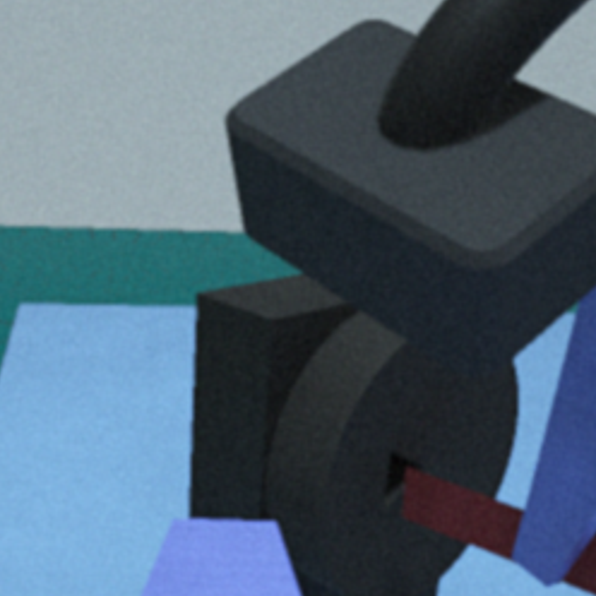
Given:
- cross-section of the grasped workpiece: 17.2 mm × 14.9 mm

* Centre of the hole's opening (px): (399, 475)
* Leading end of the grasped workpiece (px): (412, 487)
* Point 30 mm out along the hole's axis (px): (476, 510)
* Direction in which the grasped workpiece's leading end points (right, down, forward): [-0.65, -0.25, 0.71]
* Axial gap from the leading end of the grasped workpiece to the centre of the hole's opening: 5.6 mm
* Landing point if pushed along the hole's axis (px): (399, 481)
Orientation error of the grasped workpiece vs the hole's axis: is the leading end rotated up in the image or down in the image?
Down
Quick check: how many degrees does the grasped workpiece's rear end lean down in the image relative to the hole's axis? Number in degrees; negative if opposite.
-2.7
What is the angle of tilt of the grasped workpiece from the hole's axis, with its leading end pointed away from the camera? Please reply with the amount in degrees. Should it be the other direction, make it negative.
3.1
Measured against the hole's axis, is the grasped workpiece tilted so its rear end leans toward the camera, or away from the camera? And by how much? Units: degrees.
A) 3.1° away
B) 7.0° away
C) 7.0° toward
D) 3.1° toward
D
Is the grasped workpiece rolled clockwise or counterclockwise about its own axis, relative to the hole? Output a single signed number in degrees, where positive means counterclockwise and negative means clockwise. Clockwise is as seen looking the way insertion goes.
0.0
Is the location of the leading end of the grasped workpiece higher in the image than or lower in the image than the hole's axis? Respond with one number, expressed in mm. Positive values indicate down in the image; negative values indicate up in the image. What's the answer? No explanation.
1.6
